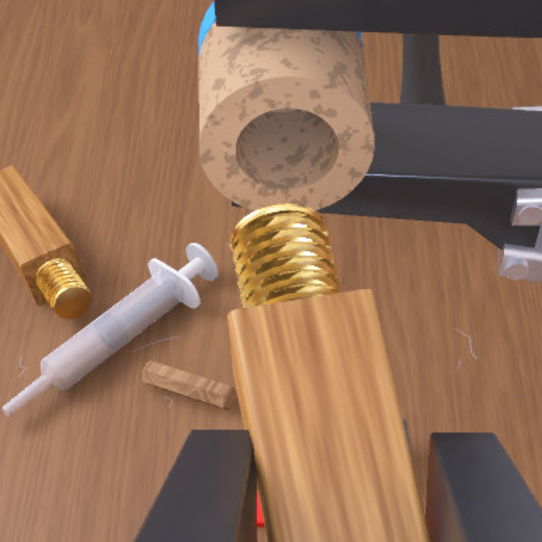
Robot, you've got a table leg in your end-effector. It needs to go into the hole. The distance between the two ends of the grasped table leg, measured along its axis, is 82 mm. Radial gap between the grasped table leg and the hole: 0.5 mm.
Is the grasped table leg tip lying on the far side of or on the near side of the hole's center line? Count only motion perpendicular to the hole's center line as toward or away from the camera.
Far side
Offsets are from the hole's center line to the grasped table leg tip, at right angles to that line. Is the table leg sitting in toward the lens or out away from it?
out
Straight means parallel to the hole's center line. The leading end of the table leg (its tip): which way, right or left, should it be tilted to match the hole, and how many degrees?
Right, 8°
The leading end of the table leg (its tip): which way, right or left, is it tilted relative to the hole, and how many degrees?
Left, 8°
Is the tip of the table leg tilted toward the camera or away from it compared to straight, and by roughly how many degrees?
Toward the camera, 9°
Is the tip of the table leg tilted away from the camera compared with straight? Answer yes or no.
no
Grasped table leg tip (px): [277, 232]
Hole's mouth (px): [287, 150]
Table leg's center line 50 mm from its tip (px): [340, 519]
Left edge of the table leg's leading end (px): [233, 239]
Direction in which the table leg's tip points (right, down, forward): [-0.19, -0.92, 0.34]
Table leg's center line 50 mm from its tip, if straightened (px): [292, 501]
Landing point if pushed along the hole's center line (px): [273, 170]
